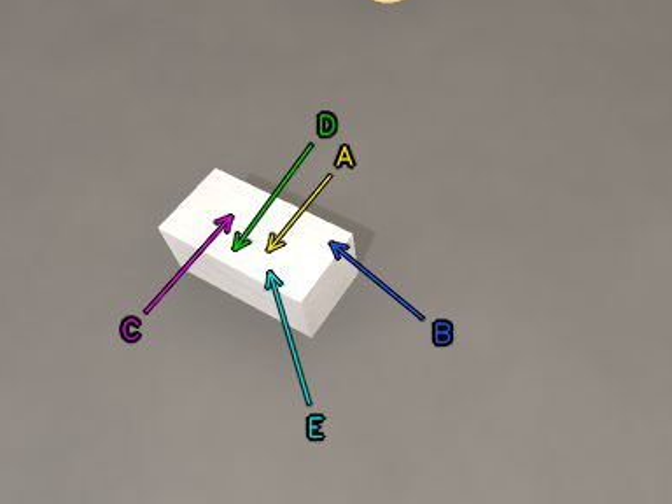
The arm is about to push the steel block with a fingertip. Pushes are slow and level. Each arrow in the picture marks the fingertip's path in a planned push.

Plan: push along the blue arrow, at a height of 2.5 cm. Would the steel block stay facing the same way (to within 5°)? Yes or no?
No
